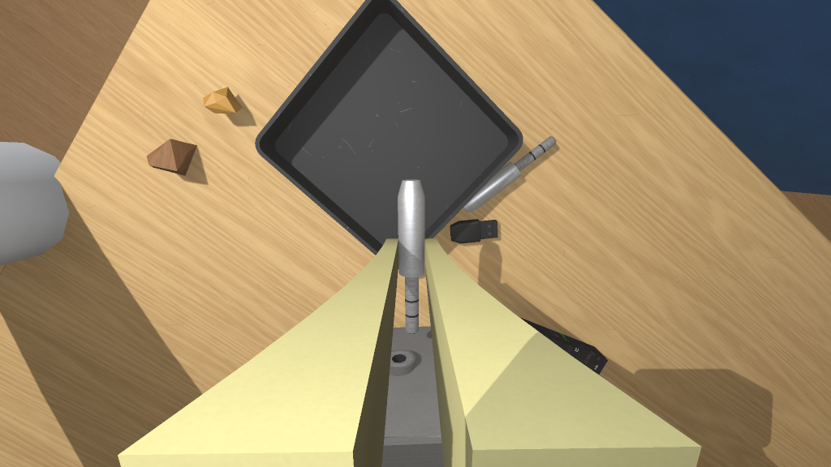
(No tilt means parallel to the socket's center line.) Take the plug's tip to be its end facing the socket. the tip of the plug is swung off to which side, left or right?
left

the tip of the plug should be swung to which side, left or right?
right

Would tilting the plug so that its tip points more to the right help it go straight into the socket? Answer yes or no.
yes

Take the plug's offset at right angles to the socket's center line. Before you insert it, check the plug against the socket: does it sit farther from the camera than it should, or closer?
Farther

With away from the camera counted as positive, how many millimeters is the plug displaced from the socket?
9.0 mm

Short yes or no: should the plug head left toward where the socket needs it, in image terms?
Yes
